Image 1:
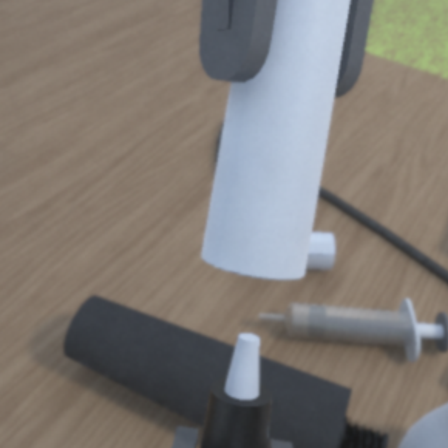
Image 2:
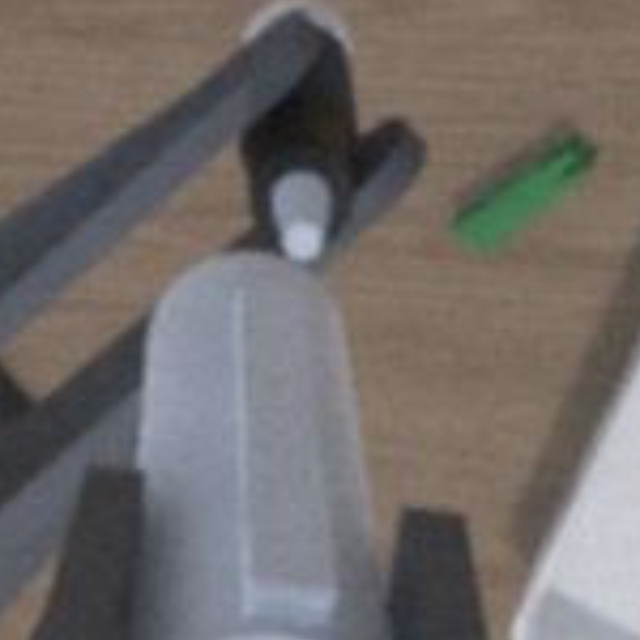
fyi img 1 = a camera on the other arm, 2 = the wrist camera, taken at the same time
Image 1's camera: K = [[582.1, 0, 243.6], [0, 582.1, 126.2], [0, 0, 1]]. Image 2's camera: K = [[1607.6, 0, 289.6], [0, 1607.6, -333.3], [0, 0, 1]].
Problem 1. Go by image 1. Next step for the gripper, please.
Move the gripped item 0.0011 m right and 0.0061 m farther from the camera. Then guide it straight on.
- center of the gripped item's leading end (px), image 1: (252, 265)
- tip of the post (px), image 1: (249, 337)
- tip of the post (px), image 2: (302, 241)
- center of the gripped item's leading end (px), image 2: (245, 344)
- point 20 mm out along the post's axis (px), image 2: (305, 342)
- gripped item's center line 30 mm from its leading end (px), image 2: (254, 554)
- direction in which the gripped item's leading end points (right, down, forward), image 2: [-0.05, -0.09, 0.99]
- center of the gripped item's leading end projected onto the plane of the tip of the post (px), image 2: (249, 272)
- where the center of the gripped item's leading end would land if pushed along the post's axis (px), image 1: (241, 348)
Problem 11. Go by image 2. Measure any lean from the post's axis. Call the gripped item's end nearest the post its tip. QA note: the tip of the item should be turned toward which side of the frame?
Right
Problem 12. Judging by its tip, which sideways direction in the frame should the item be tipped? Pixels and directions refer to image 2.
Right
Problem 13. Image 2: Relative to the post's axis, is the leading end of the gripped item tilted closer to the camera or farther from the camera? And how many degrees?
0°
